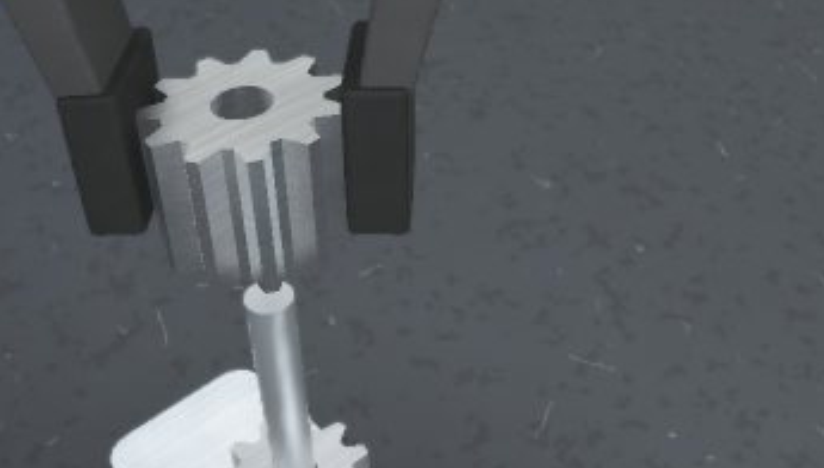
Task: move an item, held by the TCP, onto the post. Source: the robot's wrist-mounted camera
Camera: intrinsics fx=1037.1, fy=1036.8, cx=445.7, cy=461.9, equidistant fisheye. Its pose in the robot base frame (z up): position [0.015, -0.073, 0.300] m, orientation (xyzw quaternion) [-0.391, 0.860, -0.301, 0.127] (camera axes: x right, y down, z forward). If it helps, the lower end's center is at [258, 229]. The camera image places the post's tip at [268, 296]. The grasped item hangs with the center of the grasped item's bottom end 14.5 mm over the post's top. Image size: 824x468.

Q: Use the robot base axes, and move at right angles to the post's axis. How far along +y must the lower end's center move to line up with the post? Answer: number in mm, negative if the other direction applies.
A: -0.5
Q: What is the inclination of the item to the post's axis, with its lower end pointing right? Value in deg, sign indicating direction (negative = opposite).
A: 0
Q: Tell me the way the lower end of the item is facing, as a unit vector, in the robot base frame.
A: [0.00, 0.00, -1.00]
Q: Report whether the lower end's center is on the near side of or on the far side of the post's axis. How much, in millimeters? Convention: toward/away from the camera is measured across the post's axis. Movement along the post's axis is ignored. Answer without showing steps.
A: near side, 0.7 mm
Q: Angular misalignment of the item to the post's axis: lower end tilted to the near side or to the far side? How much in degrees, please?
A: 0 degrees
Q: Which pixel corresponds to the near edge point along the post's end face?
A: [271, 313]
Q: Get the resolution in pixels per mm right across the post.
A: 6.3
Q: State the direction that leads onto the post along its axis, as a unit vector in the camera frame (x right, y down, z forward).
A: [-0.02, 0.62, 0.79]
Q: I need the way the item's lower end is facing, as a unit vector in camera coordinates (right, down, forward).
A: [-0.02, 0.62, 0.79]
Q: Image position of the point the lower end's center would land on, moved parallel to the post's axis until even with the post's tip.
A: [268, 299]
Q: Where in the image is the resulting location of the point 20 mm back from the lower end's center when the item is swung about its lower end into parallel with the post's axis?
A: [243, 117]
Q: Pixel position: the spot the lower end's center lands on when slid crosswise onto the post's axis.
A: [259, 226]
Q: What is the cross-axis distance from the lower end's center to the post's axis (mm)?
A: 0.7 mm
